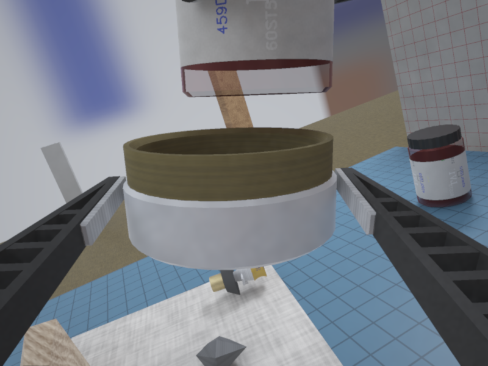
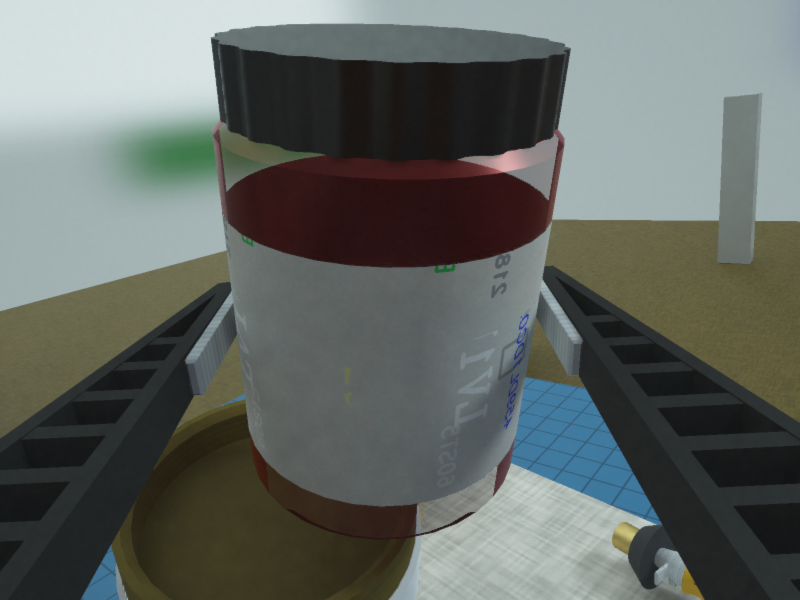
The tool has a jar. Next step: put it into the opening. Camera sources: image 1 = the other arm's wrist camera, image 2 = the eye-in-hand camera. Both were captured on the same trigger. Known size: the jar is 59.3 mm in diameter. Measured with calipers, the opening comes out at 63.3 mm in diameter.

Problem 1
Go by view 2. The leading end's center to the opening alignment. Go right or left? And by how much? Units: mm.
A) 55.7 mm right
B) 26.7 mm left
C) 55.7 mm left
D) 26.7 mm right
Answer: B

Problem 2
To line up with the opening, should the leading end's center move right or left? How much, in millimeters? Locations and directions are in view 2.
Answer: 26.7 mm left

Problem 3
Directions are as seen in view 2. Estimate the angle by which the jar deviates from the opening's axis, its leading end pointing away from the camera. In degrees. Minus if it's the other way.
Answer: 0.0

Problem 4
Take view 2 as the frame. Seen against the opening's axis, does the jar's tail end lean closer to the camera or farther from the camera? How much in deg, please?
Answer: 0.0°

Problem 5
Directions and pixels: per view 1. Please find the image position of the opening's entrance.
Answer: [229, 137]

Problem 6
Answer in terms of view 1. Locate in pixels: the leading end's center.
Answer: [256, 94]

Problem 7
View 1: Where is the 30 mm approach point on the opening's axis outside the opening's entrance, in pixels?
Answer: [225, 46]

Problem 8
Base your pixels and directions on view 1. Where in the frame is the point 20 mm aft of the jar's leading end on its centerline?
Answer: [255, 41]

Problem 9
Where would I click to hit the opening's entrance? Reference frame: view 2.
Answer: [271, 486]

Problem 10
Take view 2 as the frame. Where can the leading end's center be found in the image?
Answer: [383, 437]

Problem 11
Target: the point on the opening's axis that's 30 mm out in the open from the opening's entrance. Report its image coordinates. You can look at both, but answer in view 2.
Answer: [260, 387]

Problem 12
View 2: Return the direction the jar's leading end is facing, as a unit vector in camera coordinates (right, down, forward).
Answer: [-0.03, 0.87, 0.49]

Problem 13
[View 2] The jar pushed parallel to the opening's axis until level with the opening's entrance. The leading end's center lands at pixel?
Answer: [382, 481]

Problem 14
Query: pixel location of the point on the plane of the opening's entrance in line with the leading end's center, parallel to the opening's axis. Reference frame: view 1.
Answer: [257, 129]
